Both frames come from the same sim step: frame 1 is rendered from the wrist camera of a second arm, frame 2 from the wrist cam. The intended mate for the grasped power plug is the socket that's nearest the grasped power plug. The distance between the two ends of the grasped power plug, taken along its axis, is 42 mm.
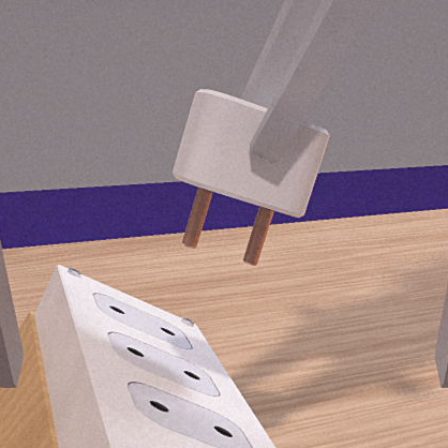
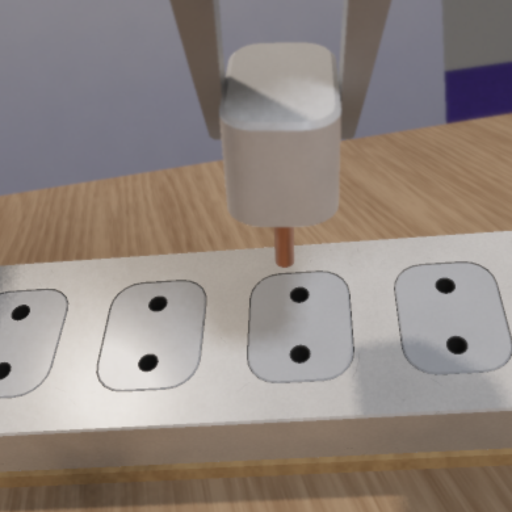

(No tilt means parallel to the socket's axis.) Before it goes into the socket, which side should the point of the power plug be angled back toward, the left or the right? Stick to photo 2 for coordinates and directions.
It should be angled back toward the right.
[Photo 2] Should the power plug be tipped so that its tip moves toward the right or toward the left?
Its tip should move toward the right.
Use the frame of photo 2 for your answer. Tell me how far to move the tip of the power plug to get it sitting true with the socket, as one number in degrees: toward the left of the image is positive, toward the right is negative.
-6°
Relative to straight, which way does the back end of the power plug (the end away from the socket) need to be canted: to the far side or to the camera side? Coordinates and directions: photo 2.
Camera side
